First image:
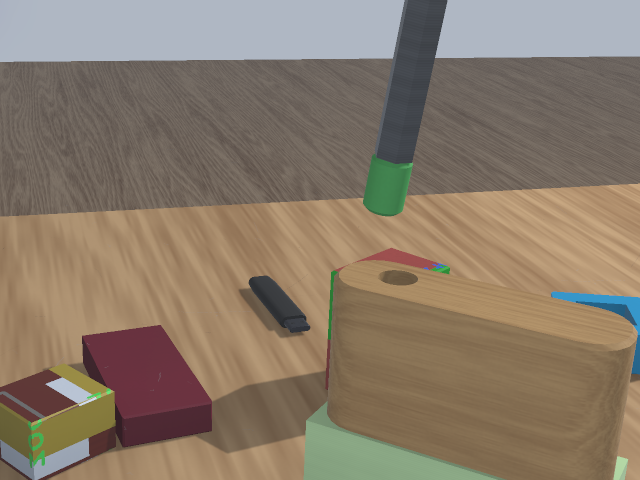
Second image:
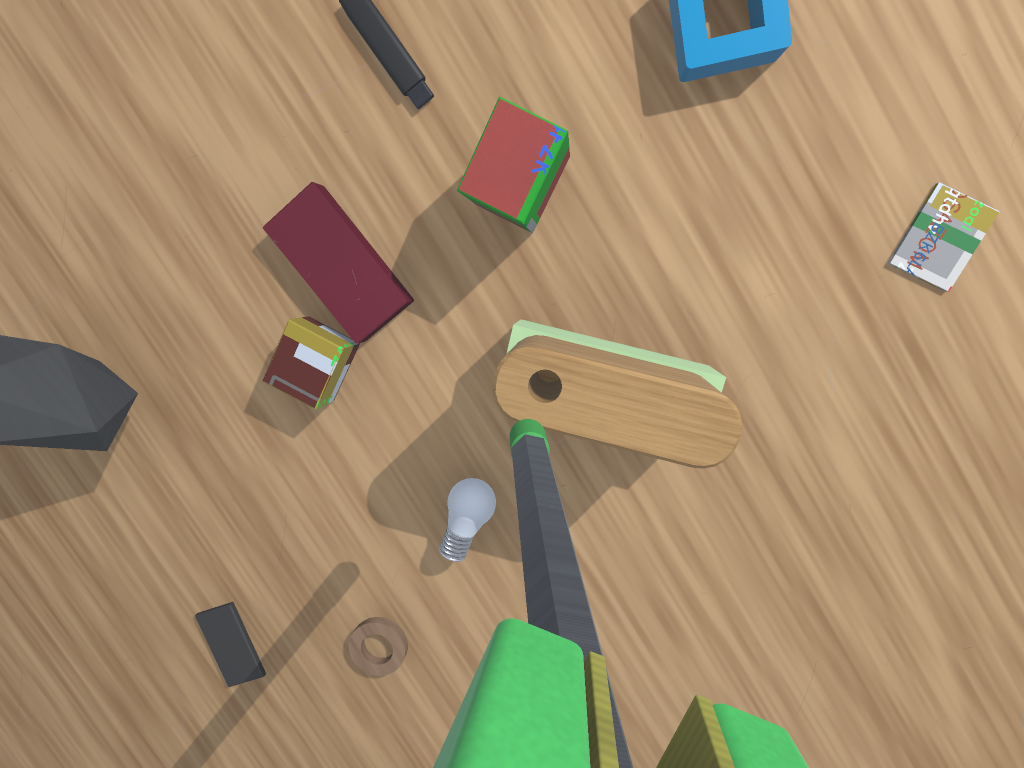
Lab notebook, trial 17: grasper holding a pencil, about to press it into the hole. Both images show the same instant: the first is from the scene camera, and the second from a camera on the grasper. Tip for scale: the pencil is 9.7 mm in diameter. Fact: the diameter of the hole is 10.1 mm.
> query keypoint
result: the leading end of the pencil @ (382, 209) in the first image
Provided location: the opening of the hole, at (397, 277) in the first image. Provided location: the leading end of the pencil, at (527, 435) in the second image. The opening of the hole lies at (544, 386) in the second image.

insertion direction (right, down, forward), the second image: [0.11, -0.17, 0.98]
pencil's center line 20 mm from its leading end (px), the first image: (398, 129)
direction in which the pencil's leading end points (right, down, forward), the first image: [-0.16, 0.89, 0.42]
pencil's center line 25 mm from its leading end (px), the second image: (533, 468)
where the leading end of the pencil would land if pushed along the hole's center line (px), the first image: (376, 289)
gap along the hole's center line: 20.6 mm
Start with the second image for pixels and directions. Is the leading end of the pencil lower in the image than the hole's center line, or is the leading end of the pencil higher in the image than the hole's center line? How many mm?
9.7 mm lower
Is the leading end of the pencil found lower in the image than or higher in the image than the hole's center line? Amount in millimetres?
9.7 mm lower
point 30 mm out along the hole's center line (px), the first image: (406, 162)
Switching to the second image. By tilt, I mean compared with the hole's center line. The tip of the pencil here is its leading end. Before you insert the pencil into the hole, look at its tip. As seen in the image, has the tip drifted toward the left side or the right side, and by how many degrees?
The left side, 8 degrees
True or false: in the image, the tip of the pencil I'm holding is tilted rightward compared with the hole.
False
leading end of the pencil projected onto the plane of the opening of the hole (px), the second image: (532, 417)
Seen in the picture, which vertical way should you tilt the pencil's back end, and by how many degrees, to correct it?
Up, 3°
